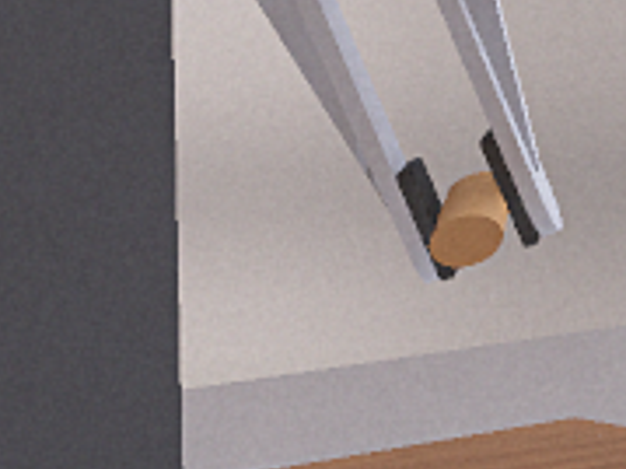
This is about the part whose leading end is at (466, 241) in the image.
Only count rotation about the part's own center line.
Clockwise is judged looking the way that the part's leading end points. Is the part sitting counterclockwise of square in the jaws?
Yes
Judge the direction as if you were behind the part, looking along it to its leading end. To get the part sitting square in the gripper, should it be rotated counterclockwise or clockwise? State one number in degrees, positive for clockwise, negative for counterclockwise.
5.7
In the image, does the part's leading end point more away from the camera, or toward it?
Toward
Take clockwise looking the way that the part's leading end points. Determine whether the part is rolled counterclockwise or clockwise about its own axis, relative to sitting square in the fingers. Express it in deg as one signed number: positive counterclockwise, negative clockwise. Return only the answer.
5.7
